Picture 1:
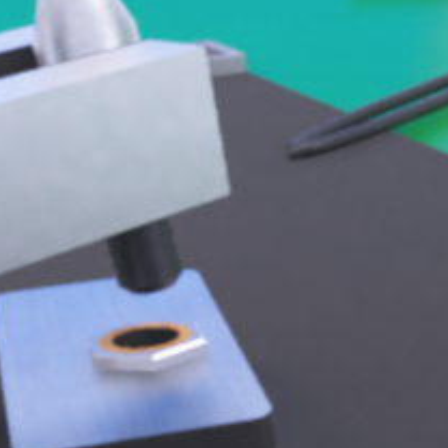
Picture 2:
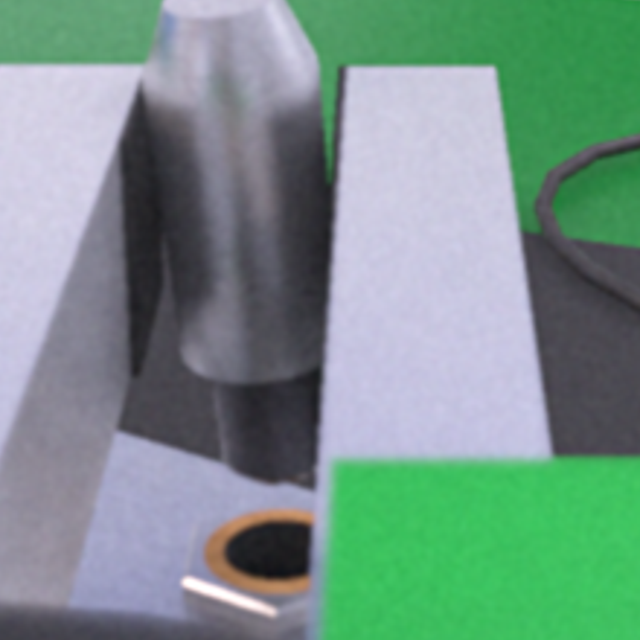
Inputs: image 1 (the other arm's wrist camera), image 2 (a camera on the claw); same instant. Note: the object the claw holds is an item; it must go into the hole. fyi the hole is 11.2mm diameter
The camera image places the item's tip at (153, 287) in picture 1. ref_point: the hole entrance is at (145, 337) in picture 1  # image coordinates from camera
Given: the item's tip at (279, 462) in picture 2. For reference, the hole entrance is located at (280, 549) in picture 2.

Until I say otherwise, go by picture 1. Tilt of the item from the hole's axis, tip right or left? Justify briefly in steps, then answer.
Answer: Tip at (153, 287)
30 mm back along its center line: (104, 107)
If it were straight, that would be at (127, 105)
The difference has a component of 23.1 px left
At about 6.51 px/mm, that's 23.1 / 6.51 = 3.5 mm
Its upper end leans asin(3.5 / 30) = 7° that way, so its tip points right
Answer: Right

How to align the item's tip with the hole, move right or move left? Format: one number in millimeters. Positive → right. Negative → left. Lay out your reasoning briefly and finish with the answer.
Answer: Tip at (153, 287), hole at (145, 337)
Gap along the axis ≈ 7.9 mm
Pushed straight in, it lands at (159, 332)
Its miss has a component of 14.4 px right
Scale that way ≈ 6.19 px/mm
Offset = 14.4 / 6.19 = 2.3 mm
Answer: -2.3

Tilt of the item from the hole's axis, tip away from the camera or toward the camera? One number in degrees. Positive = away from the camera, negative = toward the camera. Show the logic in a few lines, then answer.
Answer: If it were straight, the item would be seen about 74° from end-on
It's seen about 76° from end-on
Its upper end leans 76 - 74 = 2° away from the camera, so its tip points toward the camera
Answer: -2

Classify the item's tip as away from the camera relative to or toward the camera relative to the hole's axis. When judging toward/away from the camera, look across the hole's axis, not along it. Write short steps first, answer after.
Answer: Picture 1: tip at (153, 287), hole at (145, 337)
Picture 2: tip at (279, 462), hole at (280, 549)
Let g be the gap along the axis, d the offset away from picture 1's camera, and s the offset to the right in picture 1
s ≈ 2.3 mm
In picture 1 it looks 8.1 mm out along the axis: 0.95 g + 0.31 d = 8.1
In picture 2 it looks 0.0 mm across the axis (right is positive): -0.79 d + 0.61 s = 0.0
Solving: g = 7.9 mm, d = 1.8 mm
Answer: Away

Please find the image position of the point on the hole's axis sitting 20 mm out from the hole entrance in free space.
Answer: (128, 220)

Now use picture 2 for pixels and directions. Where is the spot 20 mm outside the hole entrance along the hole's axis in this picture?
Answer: (278, 364)

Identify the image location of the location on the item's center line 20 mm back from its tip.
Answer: (257, 282)

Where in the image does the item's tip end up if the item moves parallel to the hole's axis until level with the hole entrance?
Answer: (280, 533)

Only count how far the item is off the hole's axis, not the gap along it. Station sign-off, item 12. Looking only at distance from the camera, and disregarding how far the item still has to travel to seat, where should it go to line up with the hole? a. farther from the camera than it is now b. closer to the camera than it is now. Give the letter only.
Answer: b
